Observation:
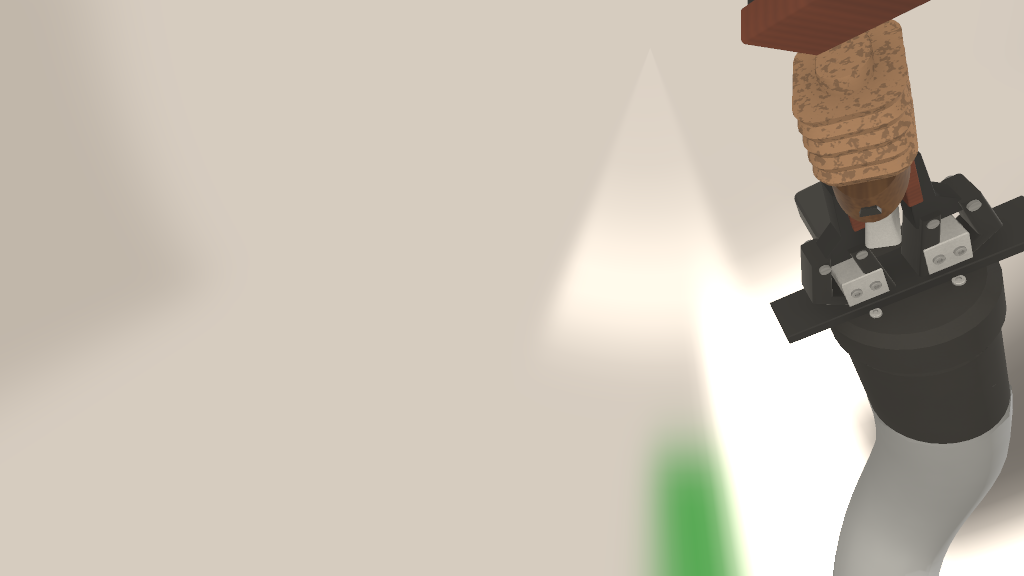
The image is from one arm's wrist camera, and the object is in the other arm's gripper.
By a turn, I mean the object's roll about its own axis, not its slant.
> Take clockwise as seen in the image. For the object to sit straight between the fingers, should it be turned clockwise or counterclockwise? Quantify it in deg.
22.5° counterclockwise
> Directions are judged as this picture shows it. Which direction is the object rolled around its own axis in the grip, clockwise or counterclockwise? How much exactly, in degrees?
22.5° clockwise
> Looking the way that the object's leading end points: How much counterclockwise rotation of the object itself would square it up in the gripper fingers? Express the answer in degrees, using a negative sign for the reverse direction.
-22.5
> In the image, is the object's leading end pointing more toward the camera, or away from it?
toward
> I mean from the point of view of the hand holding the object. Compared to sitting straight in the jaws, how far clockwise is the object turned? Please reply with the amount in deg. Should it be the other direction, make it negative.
-22.5
